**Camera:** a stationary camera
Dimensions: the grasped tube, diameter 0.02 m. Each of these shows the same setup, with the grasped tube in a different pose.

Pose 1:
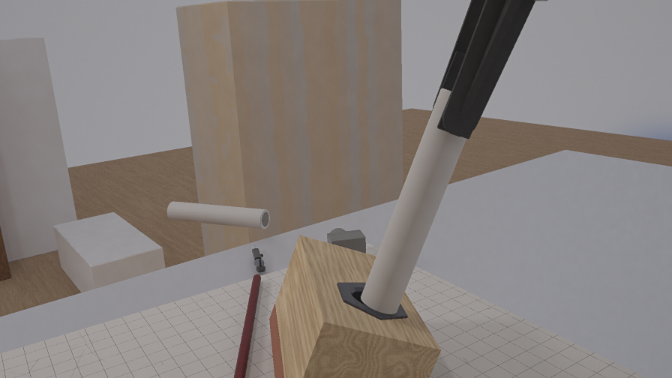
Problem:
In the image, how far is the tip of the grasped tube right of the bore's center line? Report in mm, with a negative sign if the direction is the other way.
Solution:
4.2

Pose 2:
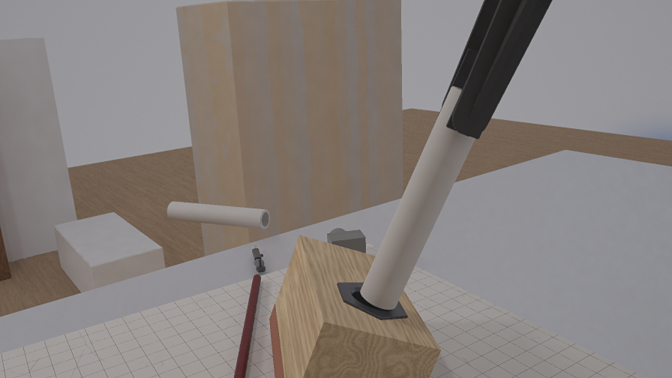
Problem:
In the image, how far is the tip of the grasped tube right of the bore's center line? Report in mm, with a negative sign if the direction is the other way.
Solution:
2.7
